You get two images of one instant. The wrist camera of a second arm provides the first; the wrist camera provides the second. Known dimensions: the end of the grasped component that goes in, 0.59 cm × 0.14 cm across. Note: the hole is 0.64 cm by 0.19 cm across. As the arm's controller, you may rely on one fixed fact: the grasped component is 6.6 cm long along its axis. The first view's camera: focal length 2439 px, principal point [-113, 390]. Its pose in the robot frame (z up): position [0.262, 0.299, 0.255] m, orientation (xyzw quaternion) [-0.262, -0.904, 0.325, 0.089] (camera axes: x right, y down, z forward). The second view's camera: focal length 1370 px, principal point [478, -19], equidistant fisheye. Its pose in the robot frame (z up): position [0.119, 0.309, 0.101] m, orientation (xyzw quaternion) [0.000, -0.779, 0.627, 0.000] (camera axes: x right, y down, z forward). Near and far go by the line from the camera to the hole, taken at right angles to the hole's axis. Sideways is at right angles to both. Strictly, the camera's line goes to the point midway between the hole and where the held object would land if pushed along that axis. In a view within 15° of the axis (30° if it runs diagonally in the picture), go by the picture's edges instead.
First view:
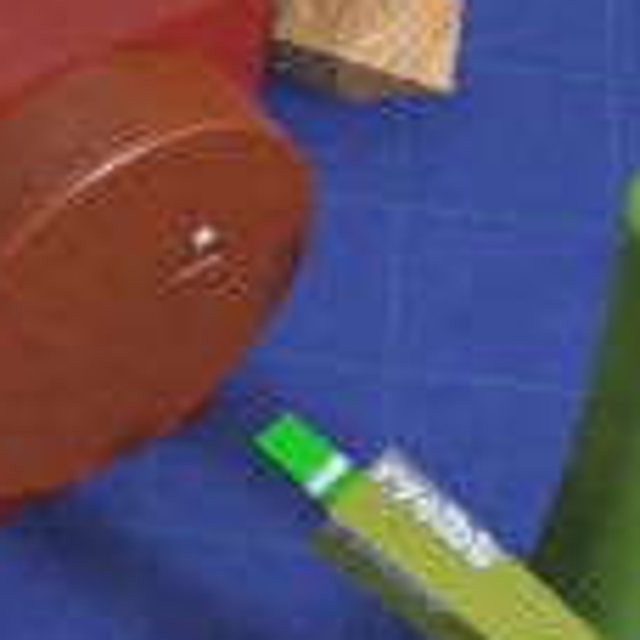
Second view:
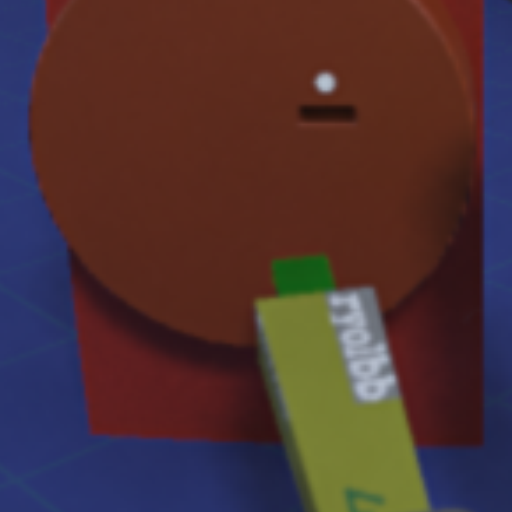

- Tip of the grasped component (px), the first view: [269, 429]
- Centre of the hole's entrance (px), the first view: [199, 261]
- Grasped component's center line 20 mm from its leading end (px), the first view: [410, 546]
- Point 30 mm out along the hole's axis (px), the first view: [370, 440]
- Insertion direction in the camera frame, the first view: [-0.53, -0.65, 0.54]
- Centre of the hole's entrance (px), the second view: [326, 116]
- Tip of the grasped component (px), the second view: [298, 262]
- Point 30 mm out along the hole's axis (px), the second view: [293, 214]
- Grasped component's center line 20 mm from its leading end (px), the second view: [330, 379]
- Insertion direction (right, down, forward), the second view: [0.00, -0.21, 0.98]
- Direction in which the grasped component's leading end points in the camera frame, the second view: [-0.26, -0.38, 0.89]
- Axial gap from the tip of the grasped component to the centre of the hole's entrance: 1.7 cm
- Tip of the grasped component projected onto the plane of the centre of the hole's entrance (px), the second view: [316, 204]
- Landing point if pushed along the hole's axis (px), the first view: [179, 332]

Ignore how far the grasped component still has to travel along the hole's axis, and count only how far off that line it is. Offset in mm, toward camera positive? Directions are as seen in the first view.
-9 mm

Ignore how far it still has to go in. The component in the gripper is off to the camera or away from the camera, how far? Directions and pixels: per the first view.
Away from the camera, 9 mm.

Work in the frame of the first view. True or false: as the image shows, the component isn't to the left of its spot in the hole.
False

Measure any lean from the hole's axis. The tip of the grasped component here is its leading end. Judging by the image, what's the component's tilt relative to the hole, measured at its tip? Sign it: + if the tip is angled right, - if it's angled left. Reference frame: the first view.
-7°

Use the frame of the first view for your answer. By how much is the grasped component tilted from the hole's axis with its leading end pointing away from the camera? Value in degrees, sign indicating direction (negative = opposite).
-17

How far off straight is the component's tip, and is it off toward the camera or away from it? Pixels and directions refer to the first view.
17°, toward the camera

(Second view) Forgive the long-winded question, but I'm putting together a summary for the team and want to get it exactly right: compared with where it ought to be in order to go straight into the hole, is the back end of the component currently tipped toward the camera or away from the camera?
Away

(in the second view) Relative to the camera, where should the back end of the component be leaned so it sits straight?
Toward the camera
